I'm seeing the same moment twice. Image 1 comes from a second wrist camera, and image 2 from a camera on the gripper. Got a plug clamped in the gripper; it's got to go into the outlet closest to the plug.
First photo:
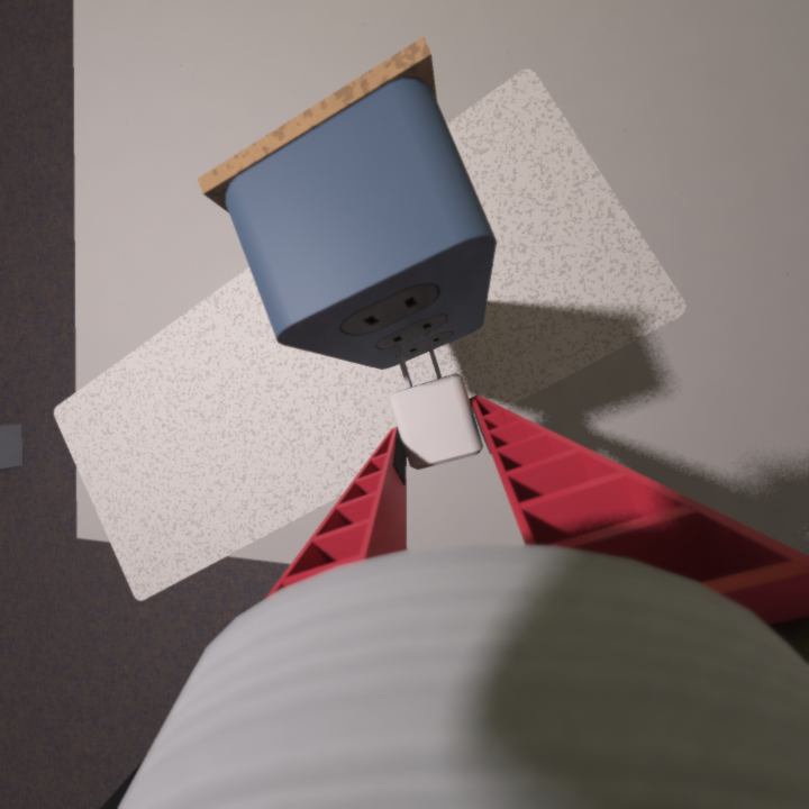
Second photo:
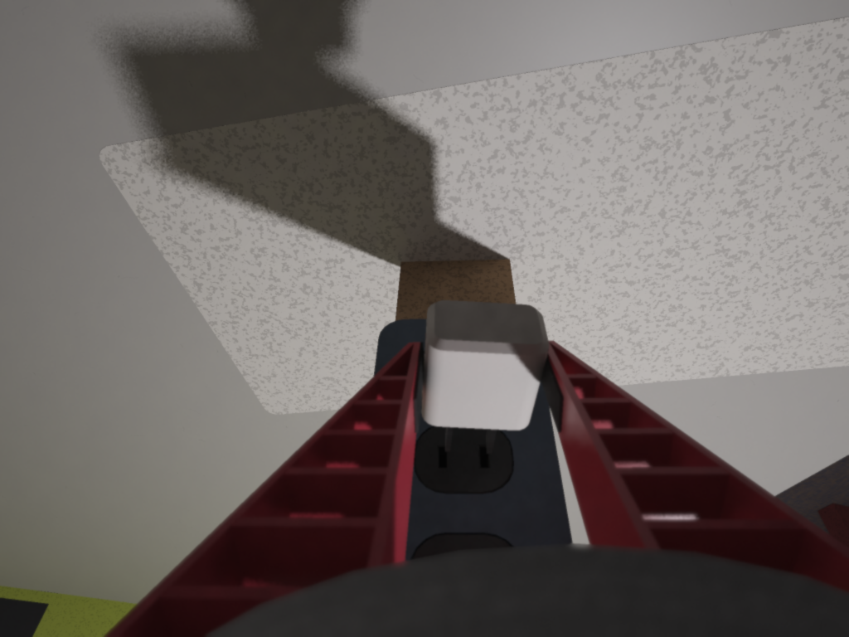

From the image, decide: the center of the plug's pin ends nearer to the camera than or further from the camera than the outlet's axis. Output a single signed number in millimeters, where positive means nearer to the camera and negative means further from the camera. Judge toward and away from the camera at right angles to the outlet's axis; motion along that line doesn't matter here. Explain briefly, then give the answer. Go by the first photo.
The first photo: tip at (411, 339), outlet at (412, 332)
The second photo: tip at (468, 445), outlet at (463, 456)
Let g be the gap along the axis, d the offset away from the first photo's camera, and s the offset to the right in the first photo
s ≈ -1.2 mm
In the first photo it looks 2.5 mm out along the axis: 0.98 g + 0.22 d = 2.5
In the second photo it looks 3.4 mm out along the axis: 0.51 g + 0.86 d + 0.07 s = 3.4
Solving: g = 1.9 mm, d = 2.9 mm
So: -2.9
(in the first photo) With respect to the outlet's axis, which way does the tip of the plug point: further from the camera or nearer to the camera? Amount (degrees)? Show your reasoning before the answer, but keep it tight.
If it were straight, the plug would be seen about 78° from end-on
It's seen about 84° from end-on
Its back end leans 84 - 78 = 6° further from the camera, so its tip points nearer to the camera
So: Nearer, 6 degrees
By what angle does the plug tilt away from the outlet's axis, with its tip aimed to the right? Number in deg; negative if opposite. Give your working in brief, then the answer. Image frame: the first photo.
Tip at (411, 339)
30 mm back along its center line: (433, 410)
If it were straight, that would be at (439, 409)
The difference has a component of 6.2 px to the left
At about 2.5 px/mm, that's 6.2 / 2.5 = 2.5 mm
Its back end leans asin(2.5 / 30) = 5° that way, so its tip points to the right
So: 5
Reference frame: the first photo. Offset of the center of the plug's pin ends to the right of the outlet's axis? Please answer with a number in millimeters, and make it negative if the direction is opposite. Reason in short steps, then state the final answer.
Tip at (411, 339), outlet at (412, 332)
Gap along the axis ≈ 1.9 mm
Pushed straight in, it lands at (409, 335)
Its miss has a component of 3.0 px to the left
Scale that way ≈ 2.52 px/mm
Offset = 3.0 / 2.52 = 1.2 mm
So: -1.2
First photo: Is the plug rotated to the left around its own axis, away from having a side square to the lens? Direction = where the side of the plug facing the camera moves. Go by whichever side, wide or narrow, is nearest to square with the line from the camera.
Yes
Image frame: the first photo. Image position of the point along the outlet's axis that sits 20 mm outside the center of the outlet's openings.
(430, 379)
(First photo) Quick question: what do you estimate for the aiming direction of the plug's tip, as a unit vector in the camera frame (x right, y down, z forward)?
[-0.30, -0.95, -0.04]
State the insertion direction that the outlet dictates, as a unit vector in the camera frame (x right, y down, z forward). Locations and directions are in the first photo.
[-0.37, -0.93, 0.06]
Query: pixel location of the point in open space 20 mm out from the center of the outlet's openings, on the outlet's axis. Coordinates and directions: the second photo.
(463, 418)
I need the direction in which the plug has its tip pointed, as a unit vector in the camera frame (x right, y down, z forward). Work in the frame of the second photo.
[-0.04, 0.77, 0.64]
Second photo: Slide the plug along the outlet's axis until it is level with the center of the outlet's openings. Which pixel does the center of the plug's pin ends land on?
(468, 448)
